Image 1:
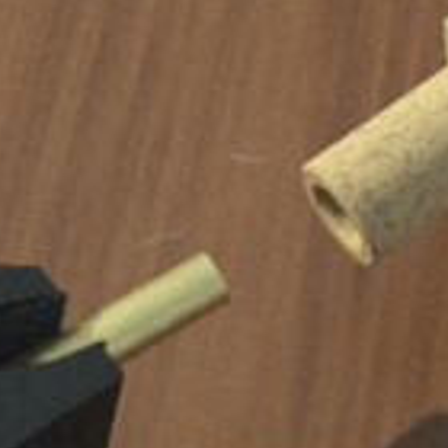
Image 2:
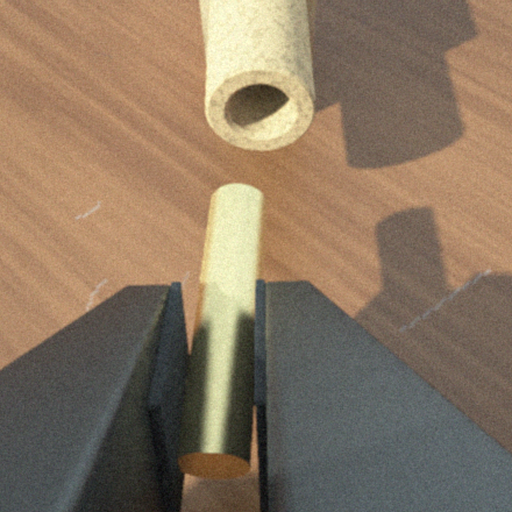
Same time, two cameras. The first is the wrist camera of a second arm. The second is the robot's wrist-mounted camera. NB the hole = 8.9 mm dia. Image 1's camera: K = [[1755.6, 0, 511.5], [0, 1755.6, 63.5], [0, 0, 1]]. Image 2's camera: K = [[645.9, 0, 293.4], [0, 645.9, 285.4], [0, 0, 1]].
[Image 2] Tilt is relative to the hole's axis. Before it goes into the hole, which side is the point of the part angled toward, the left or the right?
It's angled toward the right.

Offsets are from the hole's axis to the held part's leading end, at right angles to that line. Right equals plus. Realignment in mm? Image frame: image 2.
3.0 mm

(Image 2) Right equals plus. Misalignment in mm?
-3.0 mm

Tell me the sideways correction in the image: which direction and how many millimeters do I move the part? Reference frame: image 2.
Right, 3.0 mm

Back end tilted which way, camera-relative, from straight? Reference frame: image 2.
Toward the camera.
